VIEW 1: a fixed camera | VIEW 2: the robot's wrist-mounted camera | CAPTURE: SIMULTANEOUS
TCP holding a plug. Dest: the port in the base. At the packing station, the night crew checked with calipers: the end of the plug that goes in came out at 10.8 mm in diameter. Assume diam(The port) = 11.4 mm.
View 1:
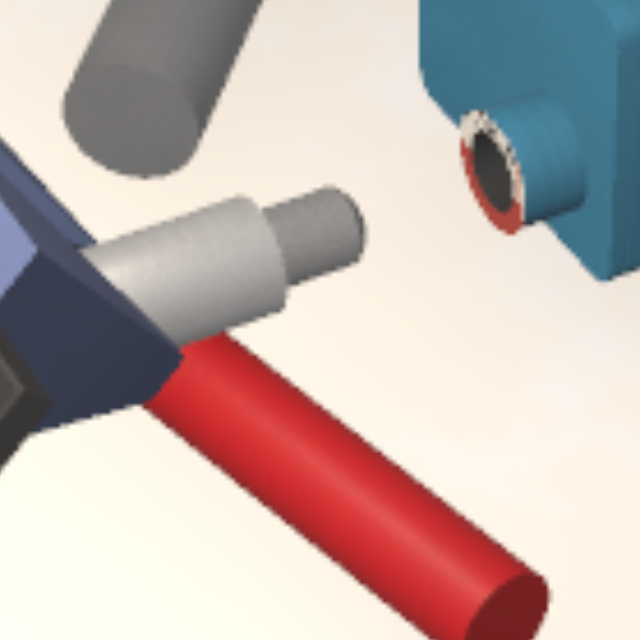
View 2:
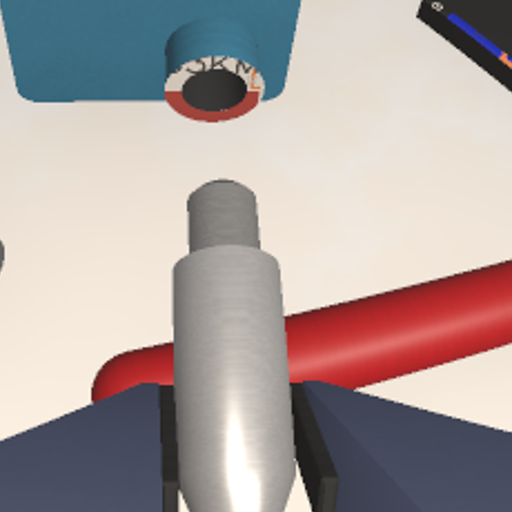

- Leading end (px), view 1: (352, 221)
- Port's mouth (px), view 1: (492, 171)
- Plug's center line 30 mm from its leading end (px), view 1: (148, 292)
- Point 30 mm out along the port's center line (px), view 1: (293, 241)
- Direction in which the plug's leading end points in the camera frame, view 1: [0.90, -0.27, 0.34]
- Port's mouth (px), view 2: (214, 90)
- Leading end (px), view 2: (221, 193)
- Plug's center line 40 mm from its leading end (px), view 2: (234, 441)
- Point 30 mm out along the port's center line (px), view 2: (224, 241)
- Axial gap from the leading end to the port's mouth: 21.1 mm
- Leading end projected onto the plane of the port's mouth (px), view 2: (214, 91)
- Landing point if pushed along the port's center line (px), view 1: (492, 172)
